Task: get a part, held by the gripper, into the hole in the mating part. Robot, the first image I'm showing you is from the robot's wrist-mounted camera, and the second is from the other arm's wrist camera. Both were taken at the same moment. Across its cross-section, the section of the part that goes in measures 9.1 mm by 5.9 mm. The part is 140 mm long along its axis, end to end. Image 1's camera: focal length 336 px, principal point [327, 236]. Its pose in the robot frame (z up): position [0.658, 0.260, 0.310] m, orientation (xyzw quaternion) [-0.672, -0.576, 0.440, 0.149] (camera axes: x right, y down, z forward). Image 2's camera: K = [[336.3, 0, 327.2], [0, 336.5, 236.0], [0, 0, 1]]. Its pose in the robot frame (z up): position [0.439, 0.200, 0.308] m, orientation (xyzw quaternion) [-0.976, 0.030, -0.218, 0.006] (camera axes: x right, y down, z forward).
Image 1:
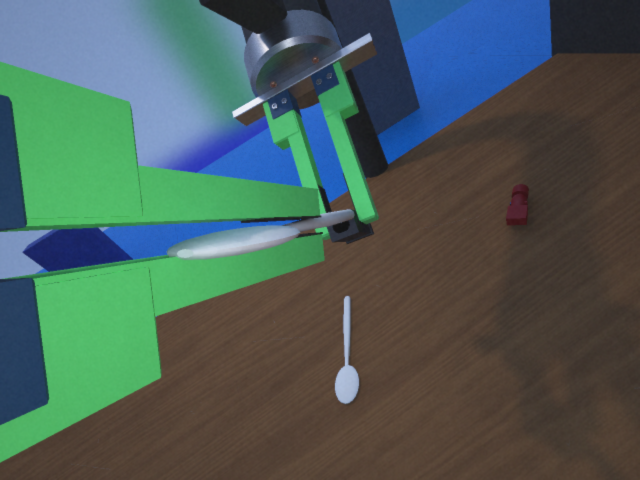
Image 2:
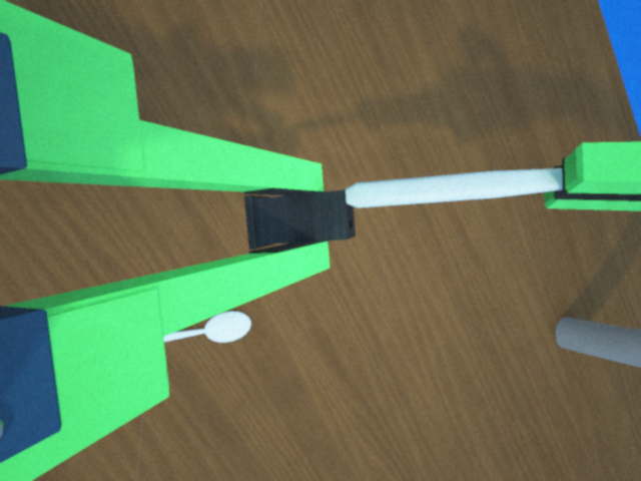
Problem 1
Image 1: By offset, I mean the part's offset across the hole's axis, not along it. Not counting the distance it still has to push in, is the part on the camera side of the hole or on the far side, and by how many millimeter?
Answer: On the camera side, 3 mm.
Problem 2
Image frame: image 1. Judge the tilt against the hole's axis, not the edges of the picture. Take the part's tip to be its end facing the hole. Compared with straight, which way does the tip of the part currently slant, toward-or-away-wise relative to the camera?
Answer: Away from the camera
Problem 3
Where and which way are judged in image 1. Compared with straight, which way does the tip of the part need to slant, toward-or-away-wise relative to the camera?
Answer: Toward the camera
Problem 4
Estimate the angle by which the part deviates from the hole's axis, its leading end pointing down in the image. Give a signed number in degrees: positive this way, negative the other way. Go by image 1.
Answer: -6.3
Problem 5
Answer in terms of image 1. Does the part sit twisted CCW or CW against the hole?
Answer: It sits twisted 16.2° CW.
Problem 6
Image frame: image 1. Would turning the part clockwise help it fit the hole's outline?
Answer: No.
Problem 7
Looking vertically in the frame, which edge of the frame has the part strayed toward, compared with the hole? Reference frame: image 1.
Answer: The top edge
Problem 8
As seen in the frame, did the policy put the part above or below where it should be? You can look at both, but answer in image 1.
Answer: Above
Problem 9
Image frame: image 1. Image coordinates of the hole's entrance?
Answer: [341, 225]
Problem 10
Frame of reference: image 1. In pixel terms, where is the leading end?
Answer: [348, 214]
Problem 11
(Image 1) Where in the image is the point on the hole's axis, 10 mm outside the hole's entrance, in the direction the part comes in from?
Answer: [336, 225]
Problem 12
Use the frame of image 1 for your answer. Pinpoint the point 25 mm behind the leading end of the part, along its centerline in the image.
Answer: [337, 217]
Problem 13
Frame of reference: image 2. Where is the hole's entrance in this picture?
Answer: [349, 214]
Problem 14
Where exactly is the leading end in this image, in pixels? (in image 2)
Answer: [346, 196]
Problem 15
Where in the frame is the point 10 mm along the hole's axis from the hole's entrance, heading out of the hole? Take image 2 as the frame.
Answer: [376, 212]
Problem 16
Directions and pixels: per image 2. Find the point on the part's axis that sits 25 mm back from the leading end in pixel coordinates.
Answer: [417, 190]
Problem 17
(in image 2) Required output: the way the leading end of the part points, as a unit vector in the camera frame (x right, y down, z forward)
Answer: [-0.98, 0.06, 0.18]
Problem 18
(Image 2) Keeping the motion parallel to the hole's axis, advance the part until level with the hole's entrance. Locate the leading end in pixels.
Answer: [345, 196]
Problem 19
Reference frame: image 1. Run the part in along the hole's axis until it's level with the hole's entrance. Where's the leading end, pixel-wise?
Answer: [348, 214]
